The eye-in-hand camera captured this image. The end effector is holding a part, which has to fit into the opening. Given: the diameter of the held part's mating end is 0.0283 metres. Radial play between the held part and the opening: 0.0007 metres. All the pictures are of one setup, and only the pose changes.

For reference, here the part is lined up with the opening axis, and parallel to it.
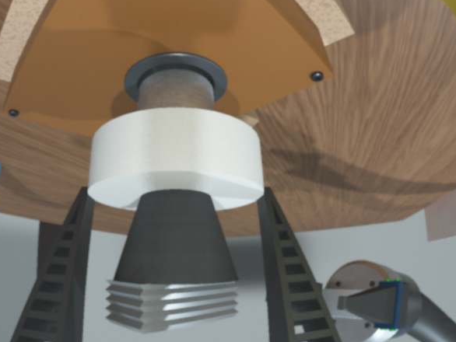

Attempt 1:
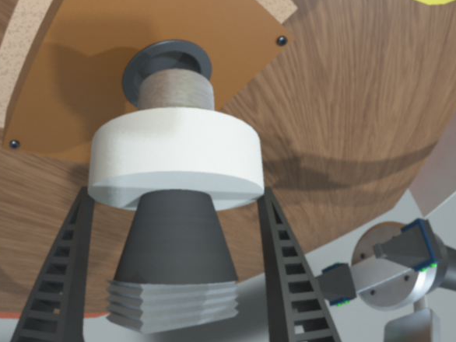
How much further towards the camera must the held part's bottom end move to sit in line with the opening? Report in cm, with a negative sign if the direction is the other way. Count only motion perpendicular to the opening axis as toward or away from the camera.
-0.6

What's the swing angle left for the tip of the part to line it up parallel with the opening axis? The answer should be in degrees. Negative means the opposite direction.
18.7

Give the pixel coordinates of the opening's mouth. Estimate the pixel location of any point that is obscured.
(168, 79)

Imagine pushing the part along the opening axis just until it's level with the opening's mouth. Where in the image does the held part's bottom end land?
(166, 69)

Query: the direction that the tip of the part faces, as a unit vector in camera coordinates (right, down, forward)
[0.00, -0.97, 0.24]

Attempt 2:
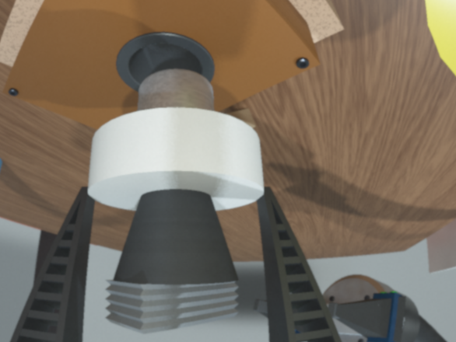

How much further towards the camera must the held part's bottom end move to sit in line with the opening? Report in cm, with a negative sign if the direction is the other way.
0.0

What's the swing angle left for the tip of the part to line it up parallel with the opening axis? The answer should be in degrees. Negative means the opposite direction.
-4.2

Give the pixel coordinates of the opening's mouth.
(164, 70)

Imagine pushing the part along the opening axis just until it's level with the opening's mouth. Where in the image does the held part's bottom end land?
(177, 71)

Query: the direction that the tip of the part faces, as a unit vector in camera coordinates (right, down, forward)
[0.00, -0.97, 0.24]

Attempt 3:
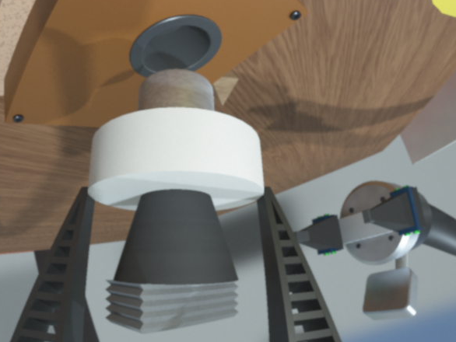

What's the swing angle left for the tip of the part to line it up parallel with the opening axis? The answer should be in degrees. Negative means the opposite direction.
16.0

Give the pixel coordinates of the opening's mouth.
(177, 51)

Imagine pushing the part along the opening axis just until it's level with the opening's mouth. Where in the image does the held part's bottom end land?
(162, 55)

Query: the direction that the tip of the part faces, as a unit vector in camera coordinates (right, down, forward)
[0.00, -0.97, 0.24]

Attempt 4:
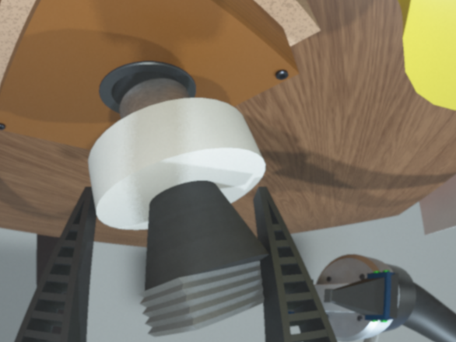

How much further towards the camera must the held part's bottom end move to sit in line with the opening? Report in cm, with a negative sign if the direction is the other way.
-0.1

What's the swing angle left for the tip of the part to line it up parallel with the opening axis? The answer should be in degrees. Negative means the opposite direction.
-12.2

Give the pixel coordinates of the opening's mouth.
(147, 94)

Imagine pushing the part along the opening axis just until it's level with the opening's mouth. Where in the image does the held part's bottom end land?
(153, 92)

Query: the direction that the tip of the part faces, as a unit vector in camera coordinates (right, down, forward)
[-0.27, -0.89, 0.38]

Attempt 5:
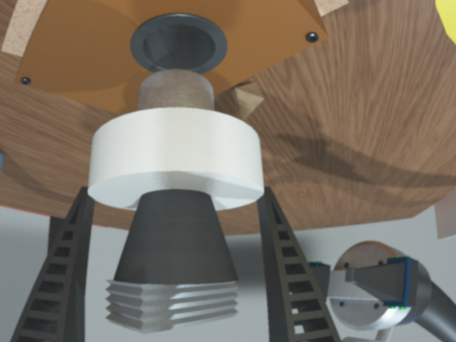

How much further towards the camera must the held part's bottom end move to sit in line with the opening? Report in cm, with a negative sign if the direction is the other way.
0.2

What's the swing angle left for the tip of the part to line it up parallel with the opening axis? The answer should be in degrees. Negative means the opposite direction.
-0.7

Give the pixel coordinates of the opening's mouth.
(178, 50)

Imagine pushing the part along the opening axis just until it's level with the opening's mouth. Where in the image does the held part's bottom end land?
(176, 53)

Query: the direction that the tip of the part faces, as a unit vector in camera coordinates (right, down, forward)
[0.00, -0.97, 0.24]

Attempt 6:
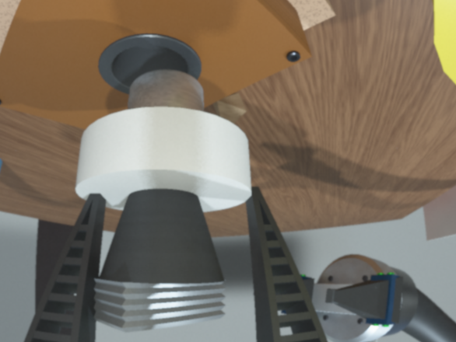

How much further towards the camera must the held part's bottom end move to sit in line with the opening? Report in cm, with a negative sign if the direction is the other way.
0.3

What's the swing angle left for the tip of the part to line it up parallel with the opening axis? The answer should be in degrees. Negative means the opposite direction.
0.8

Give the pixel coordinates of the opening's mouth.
(149, 71)

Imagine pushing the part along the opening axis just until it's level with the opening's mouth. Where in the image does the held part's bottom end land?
(166, 76)

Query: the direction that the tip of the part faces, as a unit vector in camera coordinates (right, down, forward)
[0.01, -0.97, 0.26]
